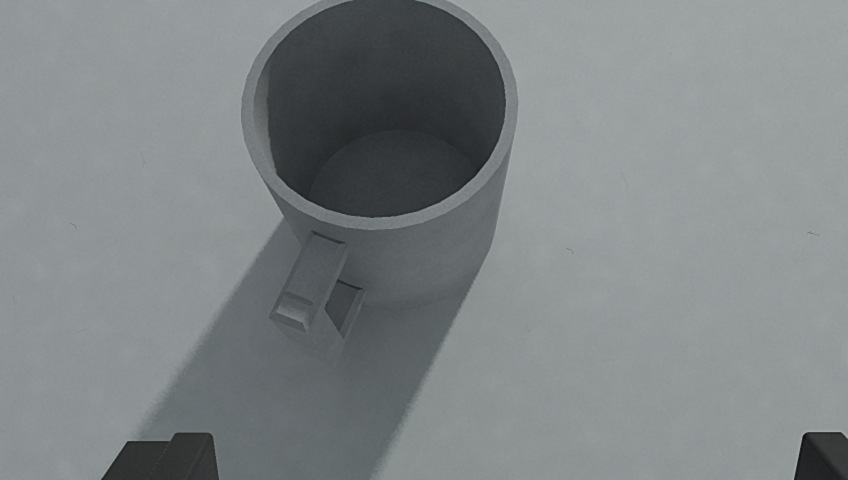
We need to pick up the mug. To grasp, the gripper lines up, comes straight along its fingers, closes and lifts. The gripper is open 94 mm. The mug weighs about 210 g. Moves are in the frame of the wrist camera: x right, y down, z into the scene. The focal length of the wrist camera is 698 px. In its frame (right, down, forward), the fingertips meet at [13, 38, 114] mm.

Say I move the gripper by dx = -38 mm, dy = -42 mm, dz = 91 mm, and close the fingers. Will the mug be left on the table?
No.

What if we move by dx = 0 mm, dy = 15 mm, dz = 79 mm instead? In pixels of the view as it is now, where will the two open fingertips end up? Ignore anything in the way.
[302, 429] and [641, 429]

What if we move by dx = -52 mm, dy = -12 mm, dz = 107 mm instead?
[155, 322] and [449, 321]
